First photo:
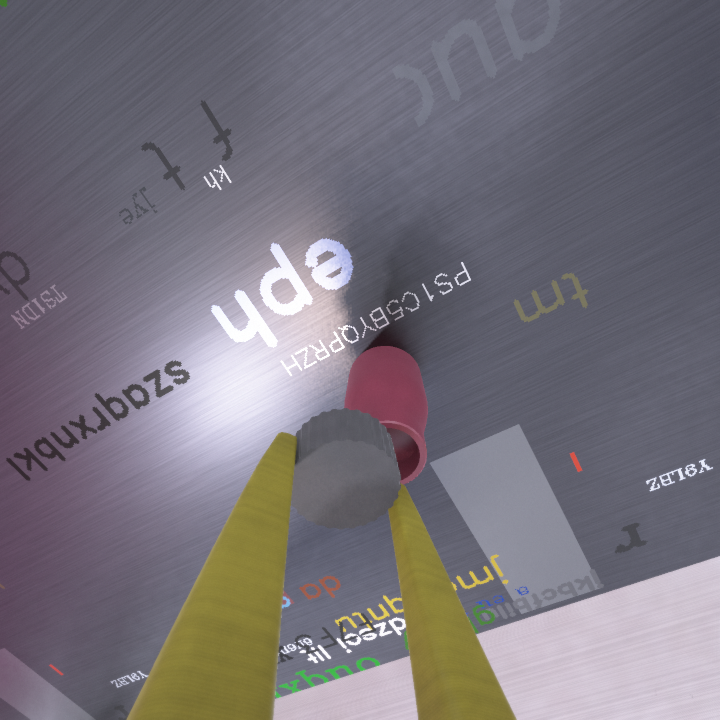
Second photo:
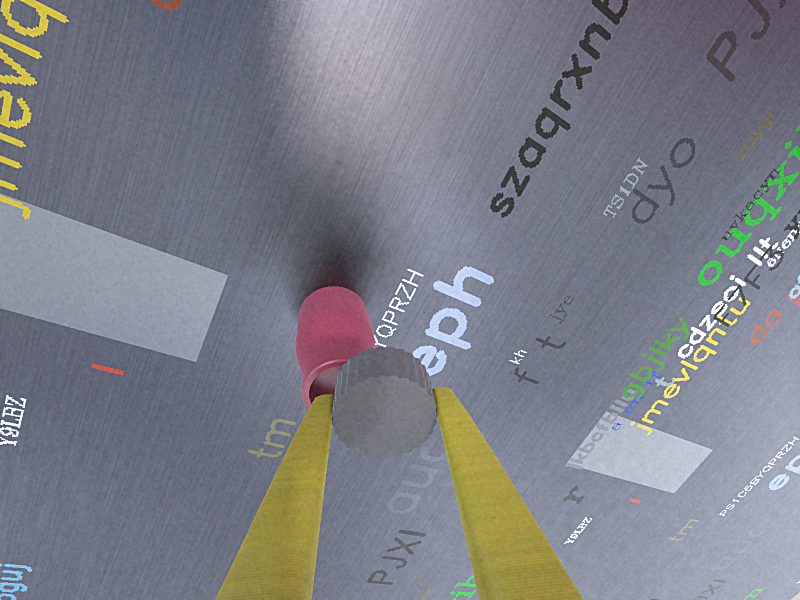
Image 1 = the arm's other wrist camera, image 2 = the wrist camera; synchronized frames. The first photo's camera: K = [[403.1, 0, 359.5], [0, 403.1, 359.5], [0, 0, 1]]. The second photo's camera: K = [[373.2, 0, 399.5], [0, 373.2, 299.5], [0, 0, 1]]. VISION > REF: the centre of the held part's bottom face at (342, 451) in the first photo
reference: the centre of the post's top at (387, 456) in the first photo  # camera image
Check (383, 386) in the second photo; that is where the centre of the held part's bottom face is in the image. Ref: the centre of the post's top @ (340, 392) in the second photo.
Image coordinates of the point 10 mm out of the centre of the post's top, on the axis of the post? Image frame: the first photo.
(387, 474)

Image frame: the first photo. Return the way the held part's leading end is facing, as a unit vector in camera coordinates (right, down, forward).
[-0.07, -0.41, 0.91]

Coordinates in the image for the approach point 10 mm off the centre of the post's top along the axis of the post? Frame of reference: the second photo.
(342, 410)

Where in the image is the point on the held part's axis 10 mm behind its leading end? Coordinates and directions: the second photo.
(384, 405)

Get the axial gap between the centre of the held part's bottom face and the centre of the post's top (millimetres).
5.1

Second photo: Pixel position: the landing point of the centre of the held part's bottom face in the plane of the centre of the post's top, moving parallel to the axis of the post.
(381, 378)

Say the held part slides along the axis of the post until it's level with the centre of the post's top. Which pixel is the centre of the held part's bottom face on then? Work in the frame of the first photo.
(343, 443)

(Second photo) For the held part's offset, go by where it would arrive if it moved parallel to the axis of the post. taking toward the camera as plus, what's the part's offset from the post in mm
+2.5 mm

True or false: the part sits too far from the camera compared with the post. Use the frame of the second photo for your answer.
False

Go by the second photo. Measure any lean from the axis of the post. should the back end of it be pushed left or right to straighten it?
right

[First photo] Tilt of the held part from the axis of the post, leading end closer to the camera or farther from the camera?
closer

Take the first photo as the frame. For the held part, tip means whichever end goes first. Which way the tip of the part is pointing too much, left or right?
It points too much to the left.
